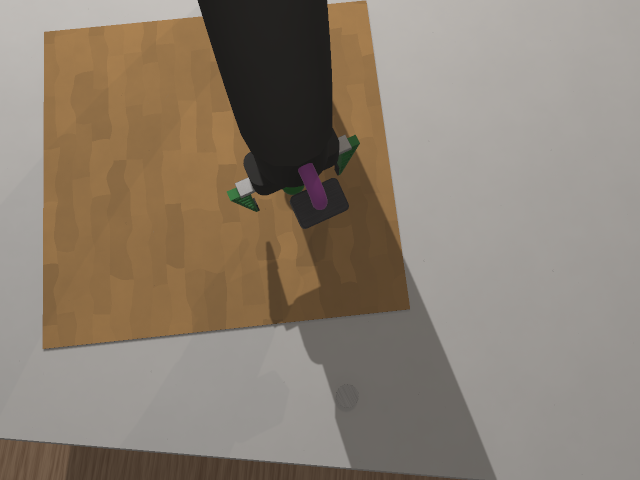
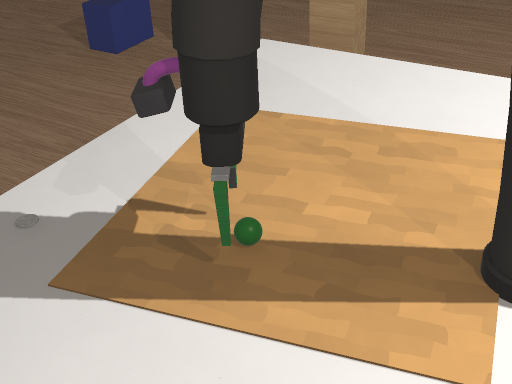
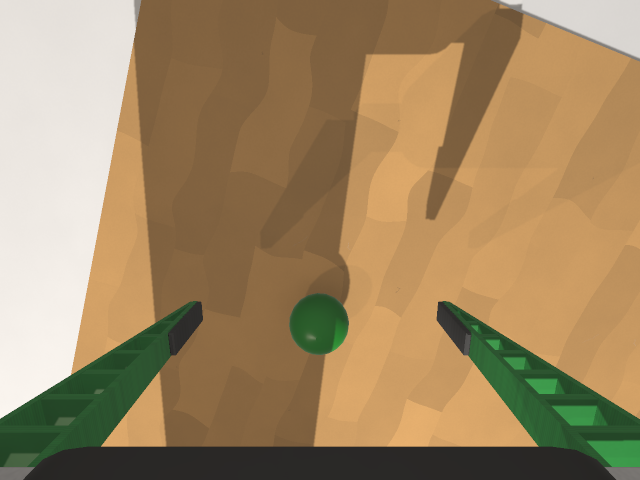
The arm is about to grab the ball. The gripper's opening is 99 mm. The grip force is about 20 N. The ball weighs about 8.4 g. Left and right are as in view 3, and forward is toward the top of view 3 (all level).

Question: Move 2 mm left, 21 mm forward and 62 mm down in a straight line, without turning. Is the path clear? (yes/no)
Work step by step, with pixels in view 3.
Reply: Path of the gripper's tip: (319, 310) to (316, 232)
Height above the table: 37 mm to -25 mm
After 40 mm, a finger hits the table at (414, 249).
Answer: no
